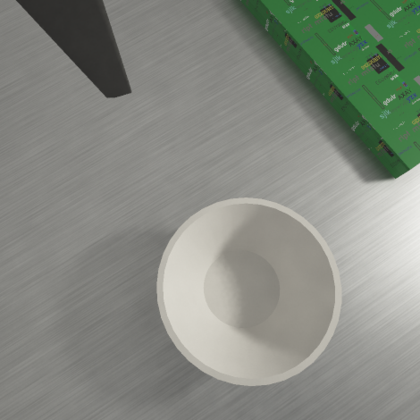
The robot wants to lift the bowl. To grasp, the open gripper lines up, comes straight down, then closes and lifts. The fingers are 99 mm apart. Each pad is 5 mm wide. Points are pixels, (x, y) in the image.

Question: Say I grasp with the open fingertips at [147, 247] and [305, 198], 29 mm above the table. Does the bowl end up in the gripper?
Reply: No.
